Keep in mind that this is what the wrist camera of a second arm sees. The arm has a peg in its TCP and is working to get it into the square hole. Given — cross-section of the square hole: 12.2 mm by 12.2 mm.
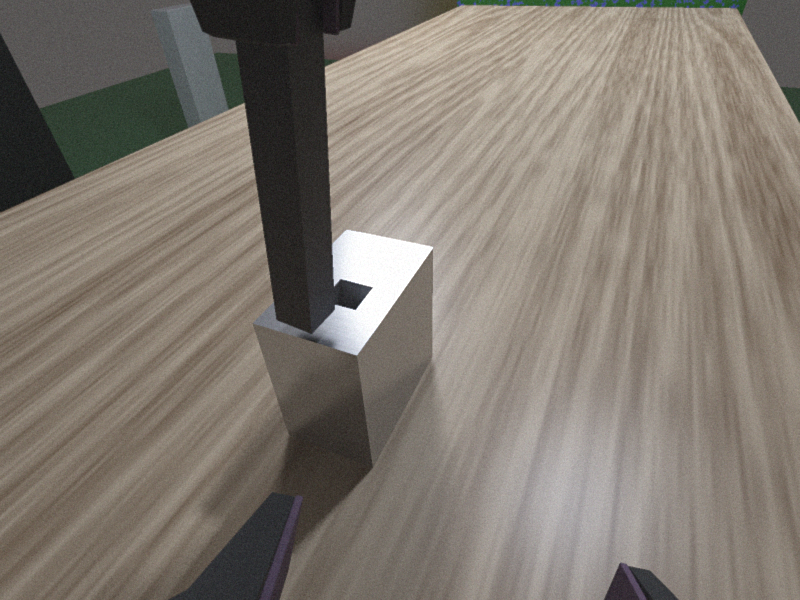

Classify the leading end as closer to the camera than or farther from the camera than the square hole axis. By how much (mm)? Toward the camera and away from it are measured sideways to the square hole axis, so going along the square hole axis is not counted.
closer, 14.2 mm

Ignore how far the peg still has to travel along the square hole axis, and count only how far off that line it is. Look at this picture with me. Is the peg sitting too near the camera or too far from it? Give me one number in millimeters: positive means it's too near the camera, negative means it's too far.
+14.2 mm

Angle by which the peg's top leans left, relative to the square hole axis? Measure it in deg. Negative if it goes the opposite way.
-5

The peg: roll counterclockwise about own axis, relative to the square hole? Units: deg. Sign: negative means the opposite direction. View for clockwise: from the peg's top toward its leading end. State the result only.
-1
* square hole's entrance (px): (347, 293)
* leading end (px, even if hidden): (306, 316)
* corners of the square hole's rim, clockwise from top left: (340, 279), (373, 287), (355, 309), (321, 300)
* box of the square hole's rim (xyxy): [321, 279, 373, 309]
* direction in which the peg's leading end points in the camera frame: [-0.05, 0.78, 0.62]
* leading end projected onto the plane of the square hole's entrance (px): (309, 330)
